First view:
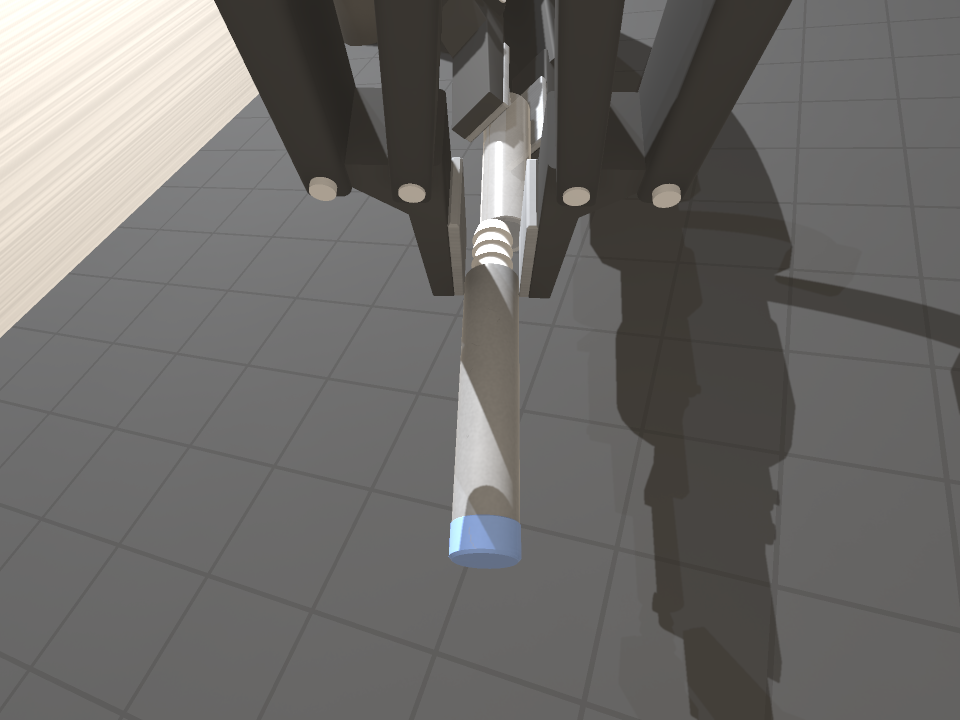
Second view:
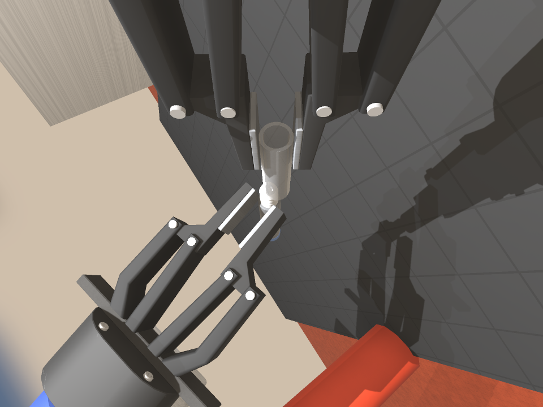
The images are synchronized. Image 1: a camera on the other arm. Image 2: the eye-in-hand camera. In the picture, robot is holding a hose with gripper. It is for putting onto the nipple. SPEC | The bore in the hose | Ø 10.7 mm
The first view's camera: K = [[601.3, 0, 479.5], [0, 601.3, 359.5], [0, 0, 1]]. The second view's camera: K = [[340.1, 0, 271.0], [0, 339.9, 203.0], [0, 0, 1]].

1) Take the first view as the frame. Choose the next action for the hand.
Move the hose 3 mm left and 3 mm to the near side. Then push it straight on.
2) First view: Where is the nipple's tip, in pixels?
[493, 230]
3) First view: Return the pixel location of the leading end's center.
[506, 235]
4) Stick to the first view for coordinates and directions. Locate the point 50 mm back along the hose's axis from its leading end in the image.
[507, 113]
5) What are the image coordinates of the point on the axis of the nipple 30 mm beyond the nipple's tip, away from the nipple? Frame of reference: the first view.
[494, 151]
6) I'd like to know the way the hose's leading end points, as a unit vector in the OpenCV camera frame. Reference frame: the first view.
[-0.03, 0.85, -0.52]
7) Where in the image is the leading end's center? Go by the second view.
[276, 188]
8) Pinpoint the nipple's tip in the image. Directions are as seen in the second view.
[268, 188]
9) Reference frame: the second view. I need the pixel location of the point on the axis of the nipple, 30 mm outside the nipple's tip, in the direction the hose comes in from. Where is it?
[266, 161]
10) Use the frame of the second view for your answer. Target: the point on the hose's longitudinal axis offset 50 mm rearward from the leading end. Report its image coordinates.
[276, 136]
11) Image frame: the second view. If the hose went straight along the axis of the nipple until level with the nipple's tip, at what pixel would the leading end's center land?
[276, 189]
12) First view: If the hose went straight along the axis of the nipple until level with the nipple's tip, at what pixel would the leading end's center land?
[506, 237]
